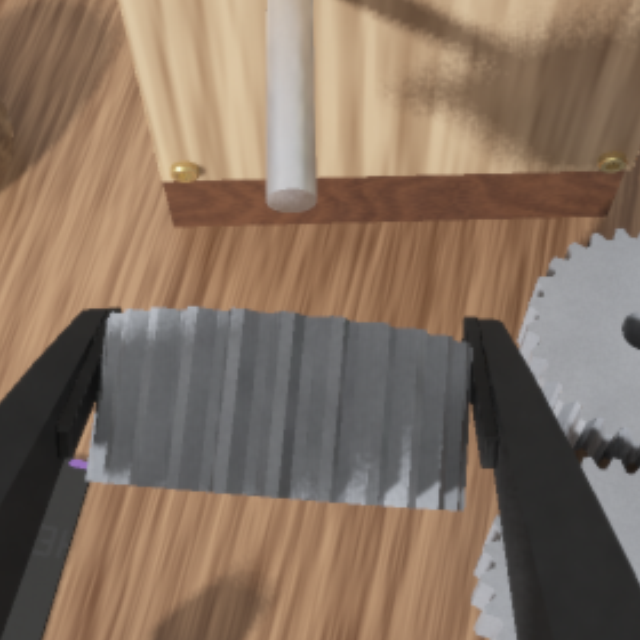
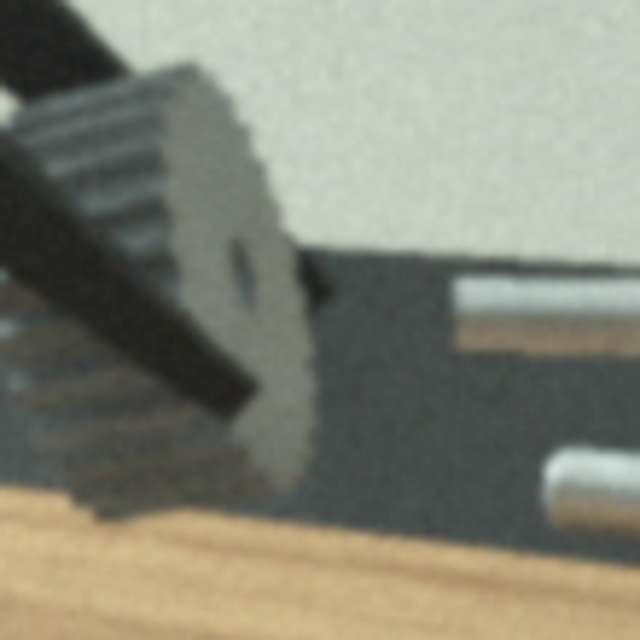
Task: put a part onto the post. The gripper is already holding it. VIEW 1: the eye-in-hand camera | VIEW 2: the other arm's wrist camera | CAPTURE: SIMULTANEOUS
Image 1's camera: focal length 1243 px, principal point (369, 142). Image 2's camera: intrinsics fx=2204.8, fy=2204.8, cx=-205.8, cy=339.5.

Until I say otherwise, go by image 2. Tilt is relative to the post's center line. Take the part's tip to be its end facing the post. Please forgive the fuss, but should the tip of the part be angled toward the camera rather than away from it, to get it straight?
No
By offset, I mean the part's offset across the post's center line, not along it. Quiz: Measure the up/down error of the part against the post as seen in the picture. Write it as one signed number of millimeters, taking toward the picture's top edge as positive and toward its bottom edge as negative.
+3.7 mm
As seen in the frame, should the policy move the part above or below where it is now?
Below
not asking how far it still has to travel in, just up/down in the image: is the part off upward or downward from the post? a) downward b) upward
b
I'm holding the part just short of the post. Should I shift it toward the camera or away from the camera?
I should shift it away from the camera.
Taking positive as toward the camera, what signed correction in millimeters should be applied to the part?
-0.6 mm
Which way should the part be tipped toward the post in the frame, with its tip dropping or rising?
dropping
